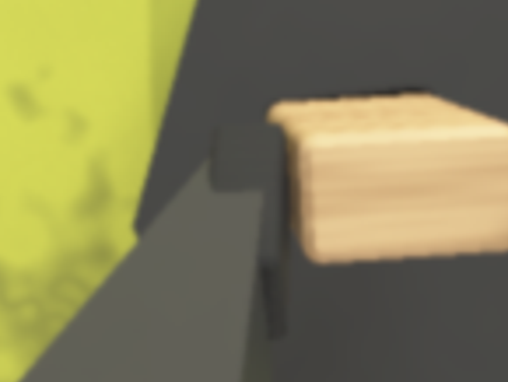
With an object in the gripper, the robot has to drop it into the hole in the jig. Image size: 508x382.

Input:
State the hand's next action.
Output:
Swing the object's tail end 5° to the left, pivoting on its tip. Roll it 4° anticlockwise, as seen from its tail end. Move the object 1 mm toward the bottom of the picture. Then push it straight in.
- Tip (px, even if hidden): [355, 147]
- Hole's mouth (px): [353, 142]
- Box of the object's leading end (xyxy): [275, 103, 433, 193]
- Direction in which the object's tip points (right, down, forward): [-0.11, 0.00, 0.99]
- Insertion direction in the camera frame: [-0.02, -0.02, 1.00]
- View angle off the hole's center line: 7°
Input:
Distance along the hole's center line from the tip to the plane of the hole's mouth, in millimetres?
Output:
Hard to tell when looking along the axis: roughly 5 to 23 mm. A side view would help.
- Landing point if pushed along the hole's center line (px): [351, 134]
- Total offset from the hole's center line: 1 mm
